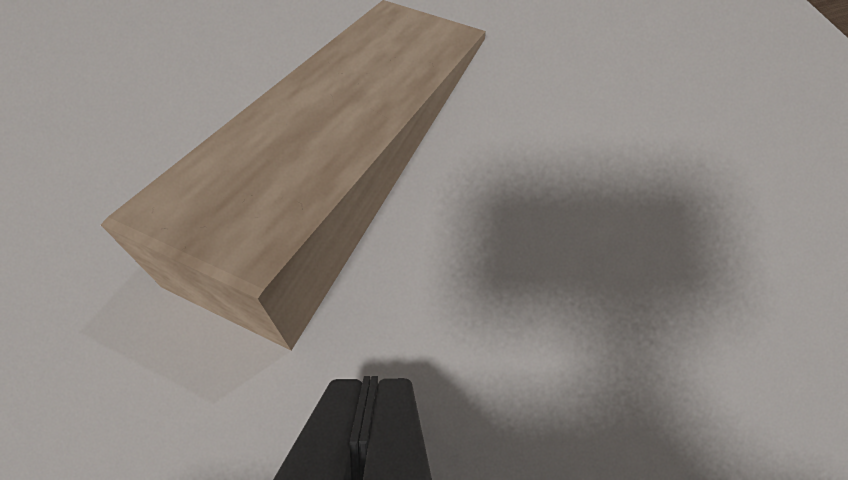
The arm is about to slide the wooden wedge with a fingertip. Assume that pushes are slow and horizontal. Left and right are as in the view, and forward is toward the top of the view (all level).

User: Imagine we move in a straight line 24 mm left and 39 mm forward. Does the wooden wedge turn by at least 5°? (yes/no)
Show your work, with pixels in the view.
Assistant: The push goes from [372, 410] to [274, 235].
In the view, it goes mostly up.
The center of mass is at [311, 162].
The push's line passes left of the center of mass.
Pushing up, left of the center of mass, turns it clockwise.
Answer: yes
